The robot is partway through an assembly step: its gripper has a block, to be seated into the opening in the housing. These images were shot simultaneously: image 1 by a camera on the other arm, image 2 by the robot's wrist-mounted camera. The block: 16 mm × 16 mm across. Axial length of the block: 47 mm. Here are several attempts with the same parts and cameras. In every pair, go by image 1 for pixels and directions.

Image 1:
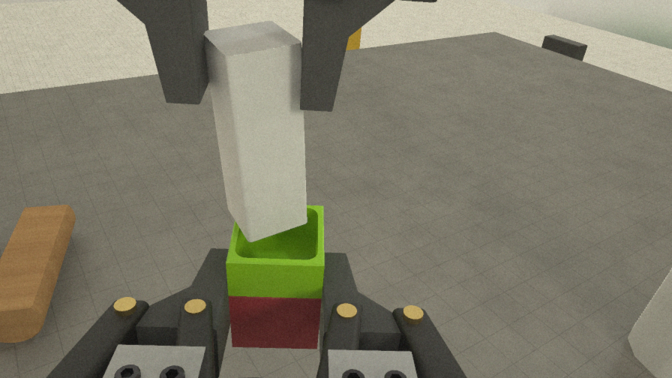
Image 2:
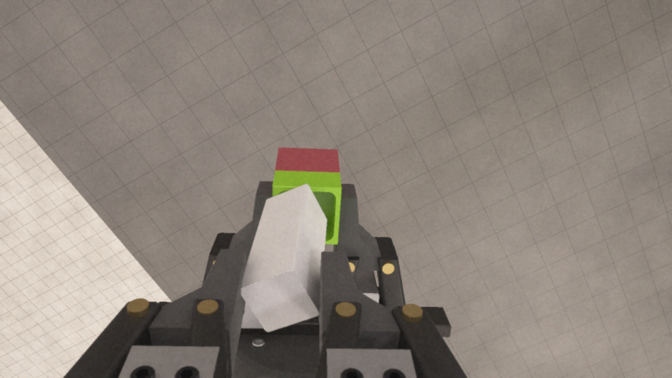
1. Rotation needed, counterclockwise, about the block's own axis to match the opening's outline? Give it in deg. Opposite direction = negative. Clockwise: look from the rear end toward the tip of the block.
-28
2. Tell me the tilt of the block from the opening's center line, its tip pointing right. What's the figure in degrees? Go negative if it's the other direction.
4
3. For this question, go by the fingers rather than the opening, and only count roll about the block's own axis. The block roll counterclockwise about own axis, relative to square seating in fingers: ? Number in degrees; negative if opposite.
28
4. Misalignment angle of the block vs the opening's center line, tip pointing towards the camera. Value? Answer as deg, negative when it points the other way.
0
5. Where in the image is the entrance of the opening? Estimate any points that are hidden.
(278,231)
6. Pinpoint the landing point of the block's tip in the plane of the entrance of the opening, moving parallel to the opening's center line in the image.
(266,221)
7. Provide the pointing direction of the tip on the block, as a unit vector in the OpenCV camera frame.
[-0.01, 0.81, 0.59]

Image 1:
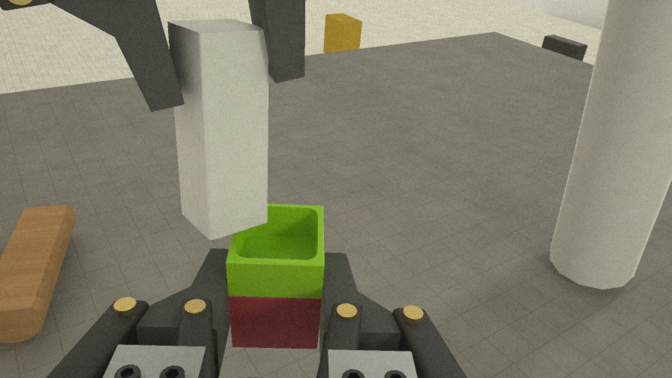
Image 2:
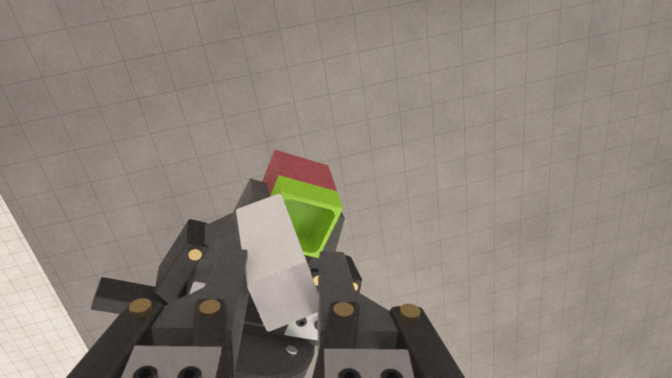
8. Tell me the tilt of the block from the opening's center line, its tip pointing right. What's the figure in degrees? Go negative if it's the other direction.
-1
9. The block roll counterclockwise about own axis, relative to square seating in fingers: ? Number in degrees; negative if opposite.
19
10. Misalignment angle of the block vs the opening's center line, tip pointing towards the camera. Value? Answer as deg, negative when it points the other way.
10
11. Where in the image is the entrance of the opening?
(278,231)
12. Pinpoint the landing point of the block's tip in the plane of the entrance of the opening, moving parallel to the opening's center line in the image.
(225,226)
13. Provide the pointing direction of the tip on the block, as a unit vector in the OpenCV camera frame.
[-0.07, 0.90, 0.44]

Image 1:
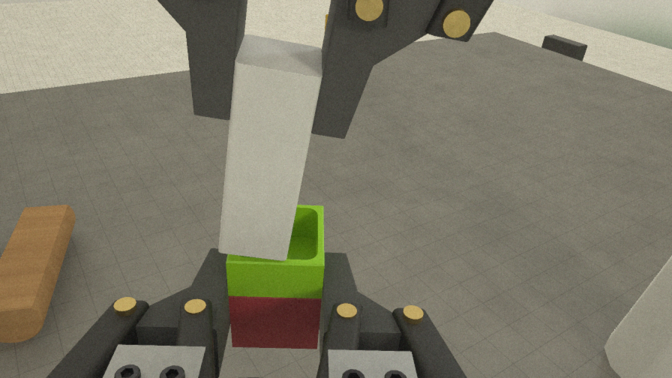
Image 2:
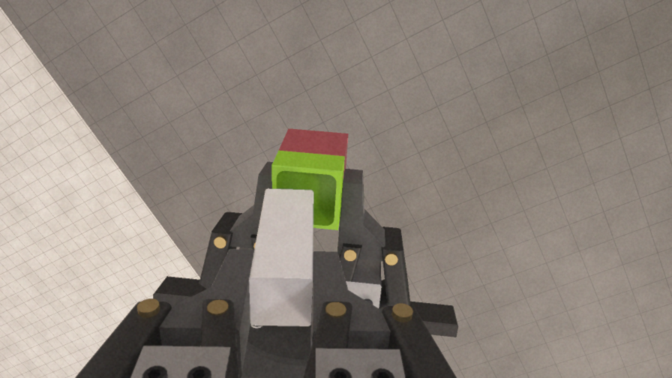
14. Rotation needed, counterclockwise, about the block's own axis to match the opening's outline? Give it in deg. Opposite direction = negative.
0
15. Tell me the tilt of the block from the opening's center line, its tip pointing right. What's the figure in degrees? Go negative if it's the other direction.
-7
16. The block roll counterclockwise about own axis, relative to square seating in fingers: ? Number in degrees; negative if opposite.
0
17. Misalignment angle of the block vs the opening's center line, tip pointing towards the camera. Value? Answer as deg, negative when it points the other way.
0
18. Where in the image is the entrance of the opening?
(278,231)
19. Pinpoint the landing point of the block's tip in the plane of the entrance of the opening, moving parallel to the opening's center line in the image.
(255,240)
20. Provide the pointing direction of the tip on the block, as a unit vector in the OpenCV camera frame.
[-0.19, 0.80, 0.56]

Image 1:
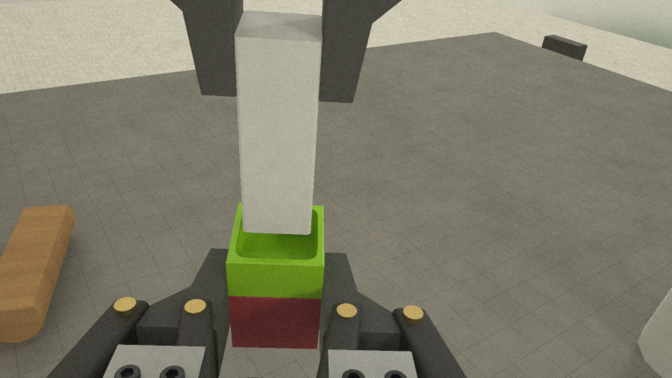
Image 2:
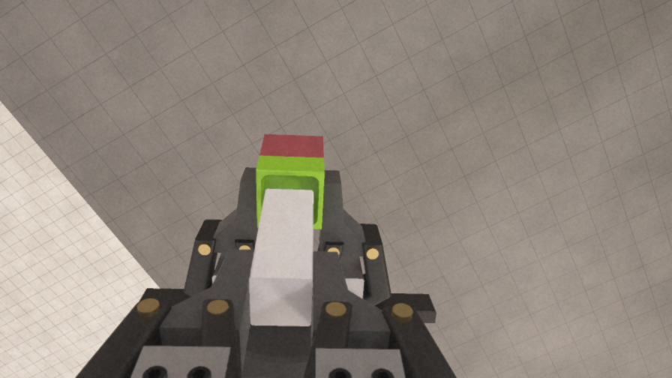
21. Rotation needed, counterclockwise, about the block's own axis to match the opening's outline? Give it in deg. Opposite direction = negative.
0
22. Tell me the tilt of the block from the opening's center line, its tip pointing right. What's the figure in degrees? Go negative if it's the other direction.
0
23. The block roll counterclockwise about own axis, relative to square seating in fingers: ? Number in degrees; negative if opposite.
0
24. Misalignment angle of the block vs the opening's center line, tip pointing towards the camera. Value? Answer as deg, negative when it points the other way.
0
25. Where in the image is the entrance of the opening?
(278,231)
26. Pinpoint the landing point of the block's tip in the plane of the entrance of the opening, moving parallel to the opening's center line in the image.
(278,231)
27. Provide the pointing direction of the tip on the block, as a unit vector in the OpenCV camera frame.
[-0.07, 0.81, 0.59]

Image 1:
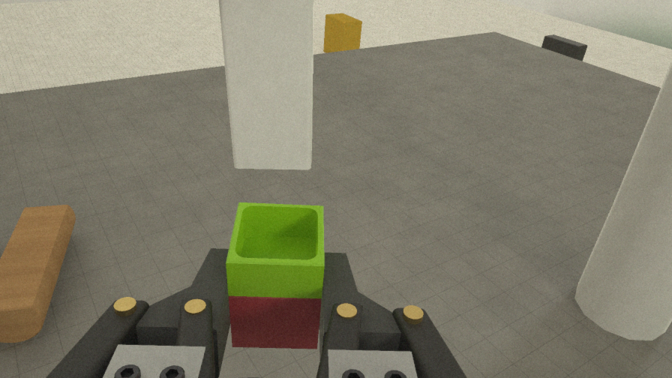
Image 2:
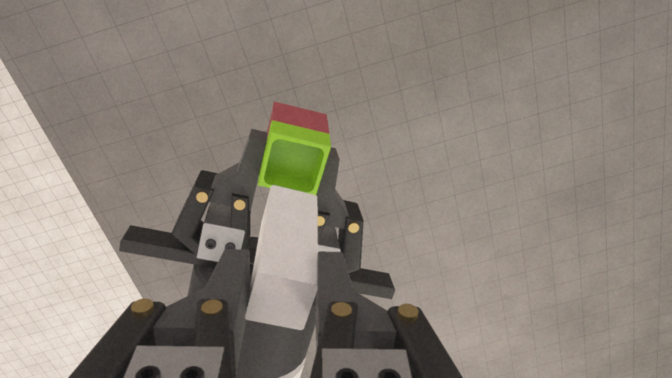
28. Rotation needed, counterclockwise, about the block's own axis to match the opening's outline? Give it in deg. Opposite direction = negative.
0
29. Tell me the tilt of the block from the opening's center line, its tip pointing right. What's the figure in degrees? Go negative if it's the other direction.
2
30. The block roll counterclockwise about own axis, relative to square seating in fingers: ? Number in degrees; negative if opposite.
-13
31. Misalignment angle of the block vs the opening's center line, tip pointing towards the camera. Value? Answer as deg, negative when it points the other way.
2
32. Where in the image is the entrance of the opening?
(278,231)
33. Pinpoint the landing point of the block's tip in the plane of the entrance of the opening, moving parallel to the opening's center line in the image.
(274,239)
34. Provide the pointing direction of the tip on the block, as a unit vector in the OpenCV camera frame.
[-0.03, 0.82, 0.57]
